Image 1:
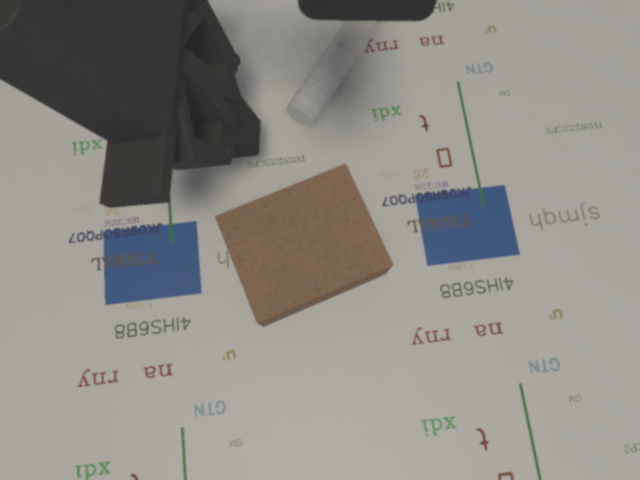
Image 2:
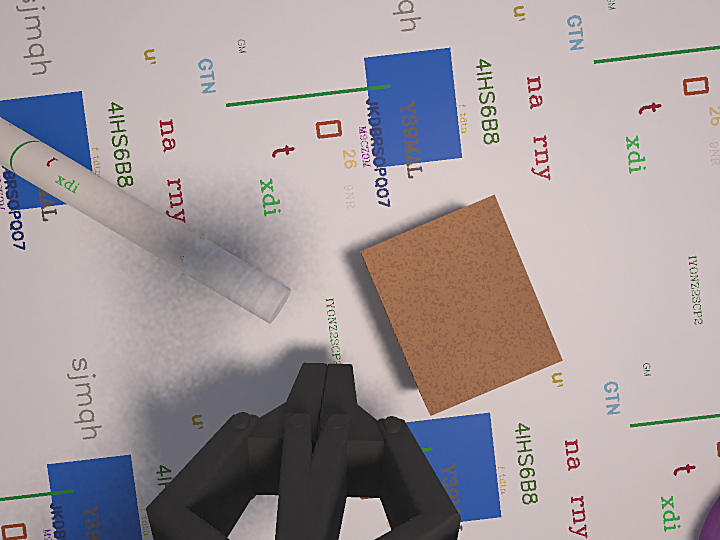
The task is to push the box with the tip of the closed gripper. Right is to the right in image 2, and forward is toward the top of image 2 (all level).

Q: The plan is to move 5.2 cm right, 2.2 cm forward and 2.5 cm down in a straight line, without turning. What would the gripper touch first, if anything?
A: The box
